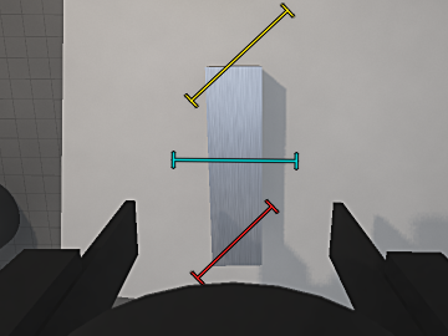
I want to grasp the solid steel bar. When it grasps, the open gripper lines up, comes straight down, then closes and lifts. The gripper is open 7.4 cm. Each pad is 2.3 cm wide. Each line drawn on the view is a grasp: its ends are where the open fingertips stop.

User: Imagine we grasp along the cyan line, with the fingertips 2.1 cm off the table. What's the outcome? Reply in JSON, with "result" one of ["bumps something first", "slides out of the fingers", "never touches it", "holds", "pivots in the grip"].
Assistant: {"result": "holds"}
